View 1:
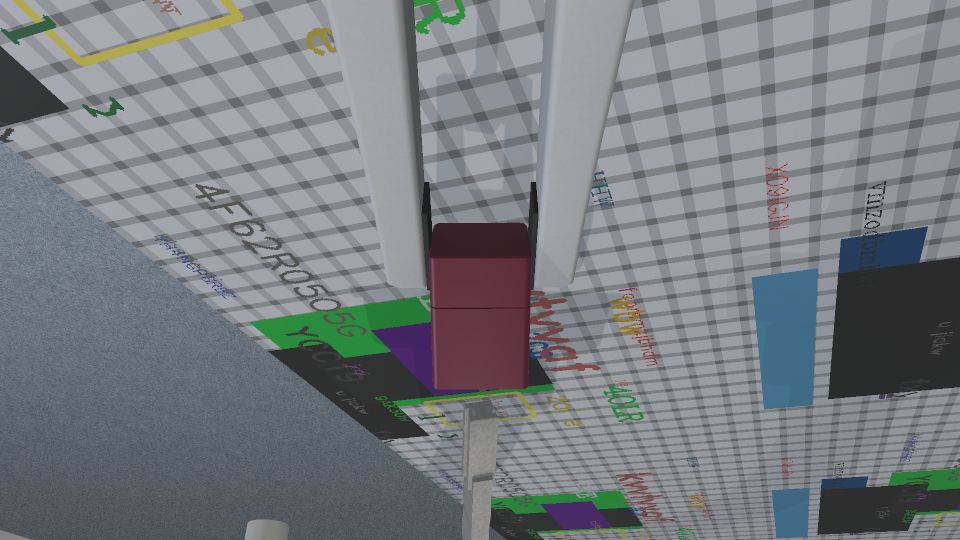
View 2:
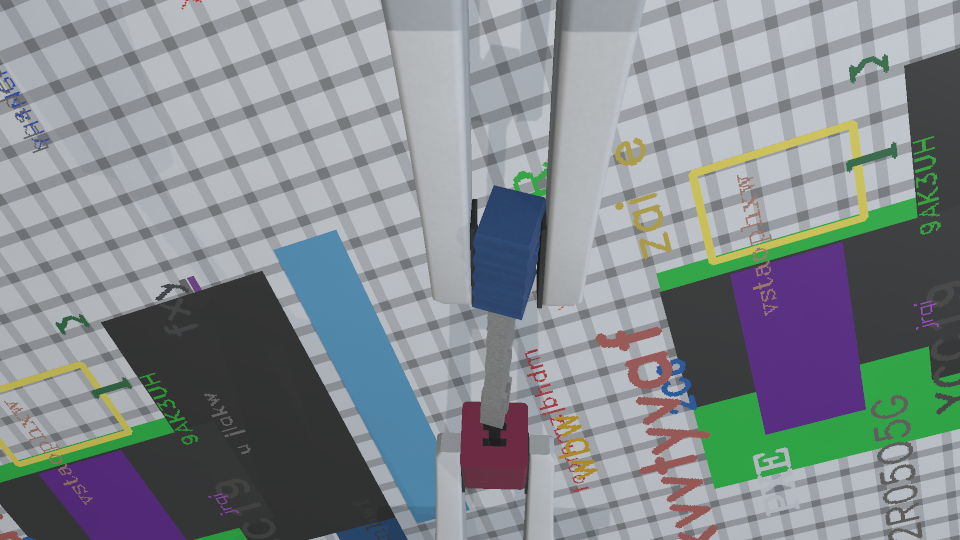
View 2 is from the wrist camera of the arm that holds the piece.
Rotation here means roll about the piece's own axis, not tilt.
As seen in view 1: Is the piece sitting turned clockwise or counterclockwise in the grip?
counterclockwise
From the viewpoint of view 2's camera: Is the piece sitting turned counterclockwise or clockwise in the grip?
clockwise
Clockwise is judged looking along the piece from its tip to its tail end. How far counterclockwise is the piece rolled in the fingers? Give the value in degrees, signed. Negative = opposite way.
15
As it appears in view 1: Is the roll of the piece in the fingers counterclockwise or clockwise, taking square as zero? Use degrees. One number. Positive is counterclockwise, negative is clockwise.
15
